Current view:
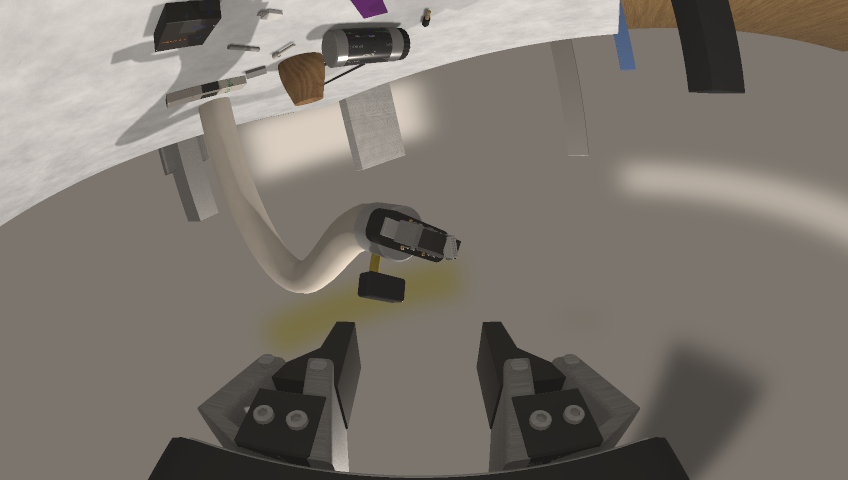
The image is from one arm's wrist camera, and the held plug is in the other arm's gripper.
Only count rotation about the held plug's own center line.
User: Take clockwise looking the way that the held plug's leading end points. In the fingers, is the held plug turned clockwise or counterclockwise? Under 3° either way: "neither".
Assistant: Clockwise
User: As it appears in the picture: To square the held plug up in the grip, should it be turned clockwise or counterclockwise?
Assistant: Clockwise
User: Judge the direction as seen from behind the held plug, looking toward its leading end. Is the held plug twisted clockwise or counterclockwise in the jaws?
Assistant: Clockwise
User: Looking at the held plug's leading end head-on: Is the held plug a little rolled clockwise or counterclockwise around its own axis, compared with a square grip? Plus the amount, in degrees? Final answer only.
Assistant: Counterclockwise, 28.7°
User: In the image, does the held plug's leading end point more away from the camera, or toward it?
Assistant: Toward
